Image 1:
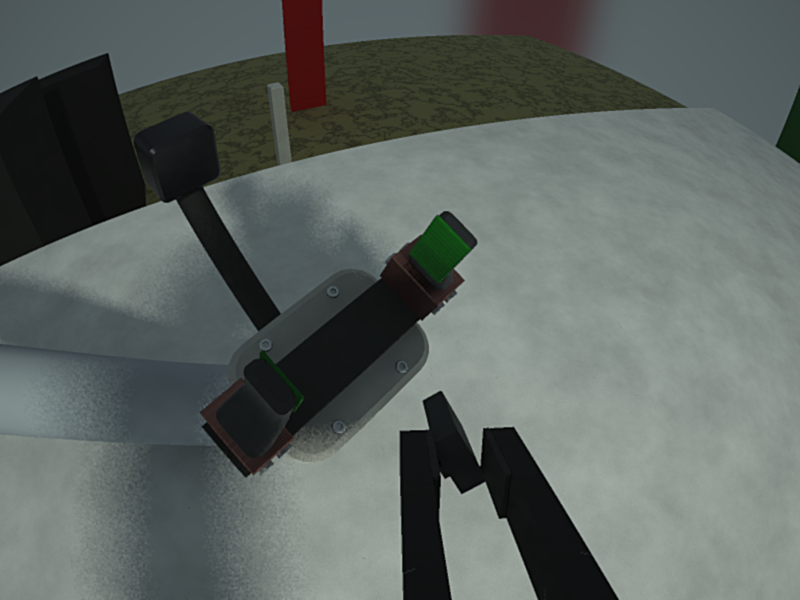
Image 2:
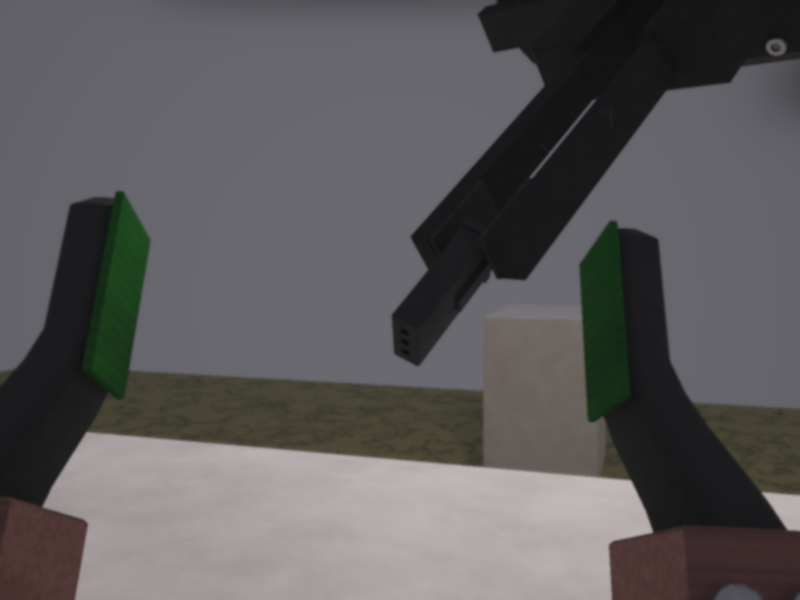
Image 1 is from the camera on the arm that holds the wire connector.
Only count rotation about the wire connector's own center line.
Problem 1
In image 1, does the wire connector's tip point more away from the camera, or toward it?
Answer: away

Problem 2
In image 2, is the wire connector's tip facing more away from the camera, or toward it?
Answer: toward

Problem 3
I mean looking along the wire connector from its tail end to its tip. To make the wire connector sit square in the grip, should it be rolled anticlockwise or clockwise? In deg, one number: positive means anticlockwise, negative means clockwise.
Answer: -30
